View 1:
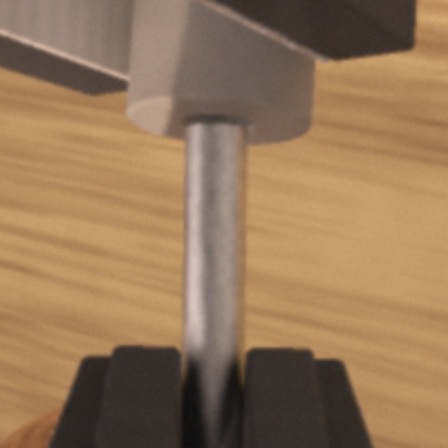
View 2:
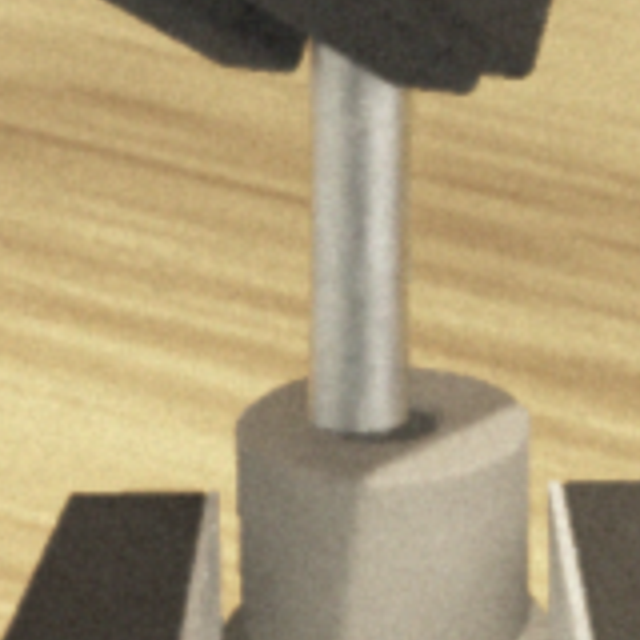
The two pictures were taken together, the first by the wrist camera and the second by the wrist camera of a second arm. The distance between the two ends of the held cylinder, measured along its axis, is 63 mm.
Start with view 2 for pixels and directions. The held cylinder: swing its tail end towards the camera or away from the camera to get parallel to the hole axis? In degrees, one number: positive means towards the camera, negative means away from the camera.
7

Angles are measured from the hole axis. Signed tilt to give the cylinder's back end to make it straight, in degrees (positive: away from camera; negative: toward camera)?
-7°

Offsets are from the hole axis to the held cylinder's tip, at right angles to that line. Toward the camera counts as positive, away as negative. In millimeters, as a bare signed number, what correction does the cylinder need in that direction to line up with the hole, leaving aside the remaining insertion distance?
-3
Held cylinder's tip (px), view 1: (216, 123)
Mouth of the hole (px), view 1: (219, 124)
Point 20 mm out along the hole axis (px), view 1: (207, 309)
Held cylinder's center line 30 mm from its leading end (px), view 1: (212, 409)
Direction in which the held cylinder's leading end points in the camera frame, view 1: [0.02, -1.00, -0.05]
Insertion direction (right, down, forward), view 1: [0.06, -1.00, 0.05]
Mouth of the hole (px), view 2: (383, 418)
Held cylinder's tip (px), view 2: (358, 424)
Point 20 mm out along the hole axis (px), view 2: (379, 133)
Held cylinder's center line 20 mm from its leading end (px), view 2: (361, 126)
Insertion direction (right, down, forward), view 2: [-0.01, 0.96, 0.27]
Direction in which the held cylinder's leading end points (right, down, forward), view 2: [-0.02, 0.99, 0.15]
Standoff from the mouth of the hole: 1 mm
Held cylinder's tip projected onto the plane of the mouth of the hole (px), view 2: (359, 434)
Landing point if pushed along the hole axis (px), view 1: (217, 117)

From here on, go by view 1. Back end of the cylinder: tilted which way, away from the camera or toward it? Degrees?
Away from the camera, 6°
